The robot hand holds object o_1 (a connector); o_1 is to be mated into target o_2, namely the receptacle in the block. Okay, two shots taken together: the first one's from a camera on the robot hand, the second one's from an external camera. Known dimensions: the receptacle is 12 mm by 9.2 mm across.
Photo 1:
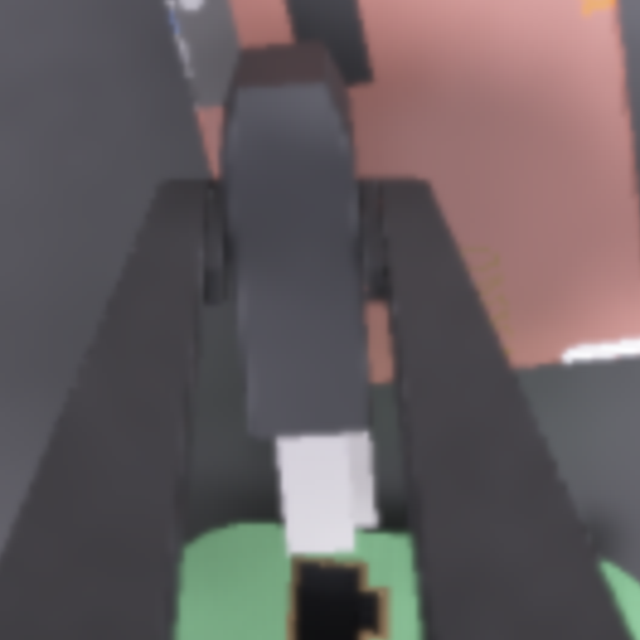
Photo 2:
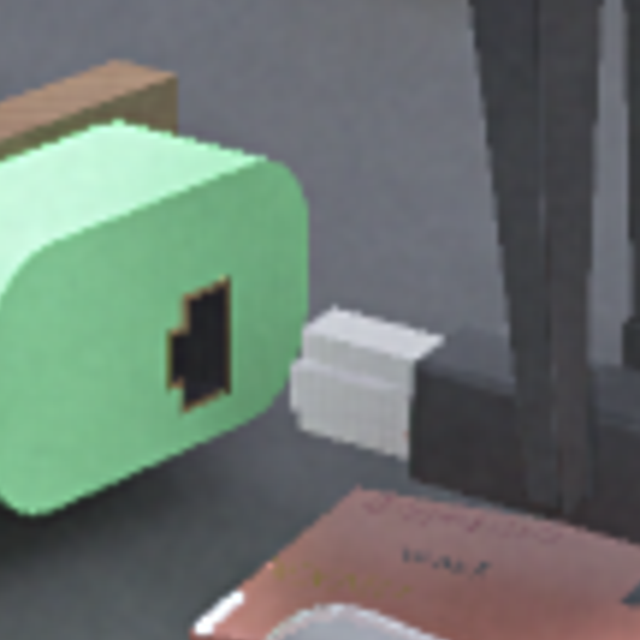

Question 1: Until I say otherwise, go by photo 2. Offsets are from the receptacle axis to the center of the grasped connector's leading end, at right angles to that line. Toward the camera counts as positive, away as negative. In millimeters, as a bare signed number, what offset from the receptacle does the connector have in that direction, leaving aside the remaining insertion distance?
-1.3
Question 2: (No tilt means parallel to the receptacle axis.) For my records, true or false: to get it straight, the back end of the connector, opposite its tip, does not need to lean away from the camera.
True
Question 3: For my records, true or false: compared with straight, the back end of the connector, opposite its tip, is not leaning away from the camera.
False
